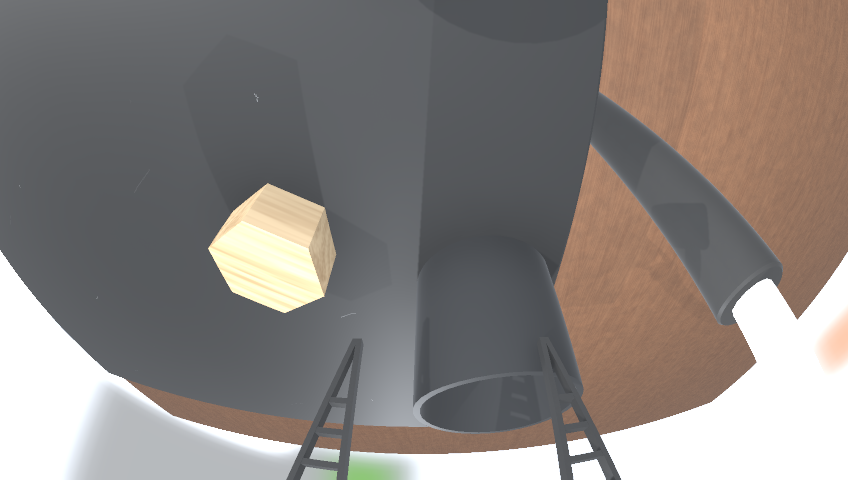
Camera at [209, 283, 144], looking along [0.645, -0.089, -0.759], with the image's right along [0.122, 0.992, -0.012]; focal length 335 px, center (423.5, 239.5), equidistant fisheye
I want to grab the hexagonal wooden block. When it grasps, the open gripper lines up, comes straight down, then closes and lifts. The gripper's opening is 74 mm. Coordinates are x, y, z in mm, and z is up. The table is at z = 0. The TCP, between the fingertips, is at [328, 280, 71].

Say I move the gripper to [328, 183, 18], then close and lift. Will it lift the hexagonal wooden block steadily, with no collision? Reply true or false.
true

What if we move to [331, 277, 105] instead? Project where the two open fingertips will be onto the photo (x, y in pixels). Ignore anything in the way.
[347, 421] and [544, 418]

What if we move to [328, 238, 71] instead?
[276, 341] and [440, 349]

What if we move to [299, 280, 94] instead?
[329, 354] and [564, 352]

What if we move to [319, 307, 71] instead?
[424, 326] and [601, 319]
